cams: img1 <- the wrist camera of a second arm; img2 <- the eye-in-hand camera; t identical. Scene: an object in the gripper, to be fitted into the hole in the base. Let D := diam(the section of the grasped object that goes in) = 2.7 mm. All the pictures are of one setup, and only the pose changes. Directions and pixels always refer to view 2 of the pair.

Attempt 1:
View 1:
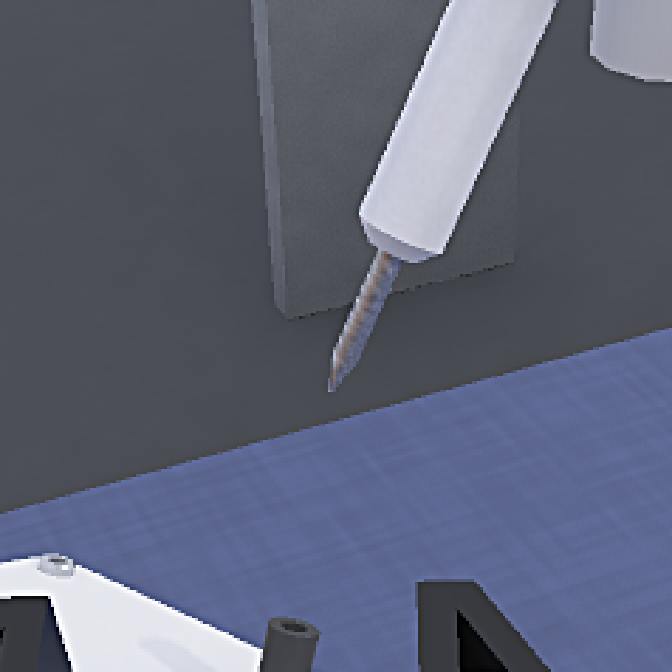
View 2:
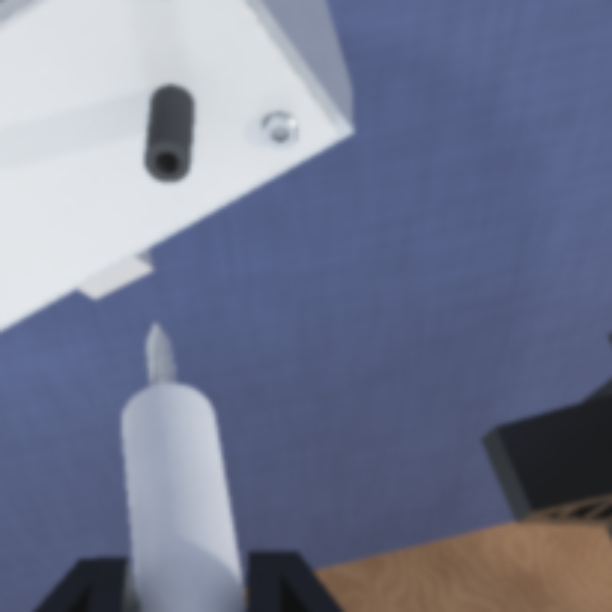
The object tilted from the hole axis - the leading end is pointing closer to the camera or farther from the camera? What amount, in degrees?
Farther, 9 degrees
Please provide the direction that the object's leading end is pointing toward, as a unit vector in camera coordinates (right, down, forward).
[-0.16, -0.69, 0.70]

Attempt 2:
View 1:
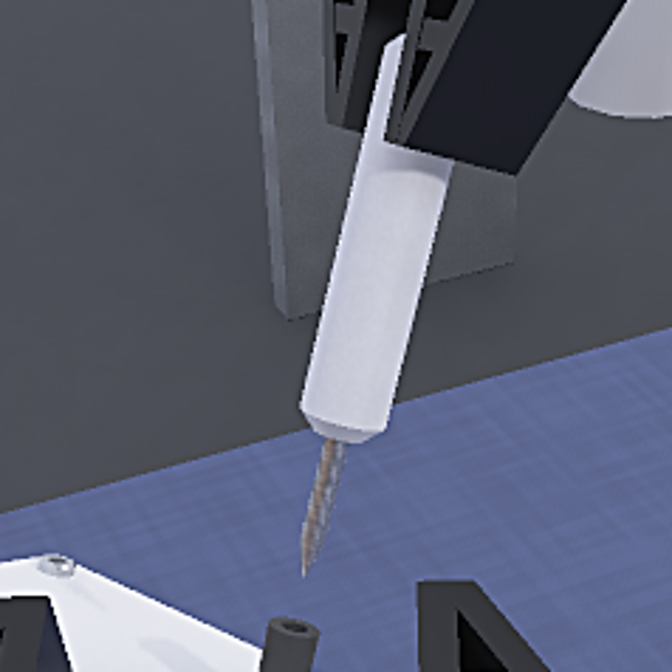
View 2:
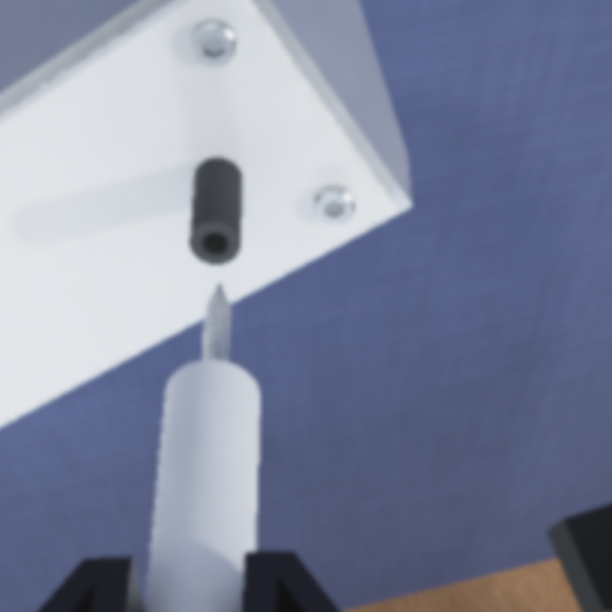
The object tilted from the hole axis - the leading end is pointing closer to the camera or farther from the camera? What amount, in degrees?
Farther, 1 degree
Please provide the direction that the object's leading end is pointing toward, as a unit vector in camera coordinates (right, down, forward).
[-0.02, -0.77, 0.64]
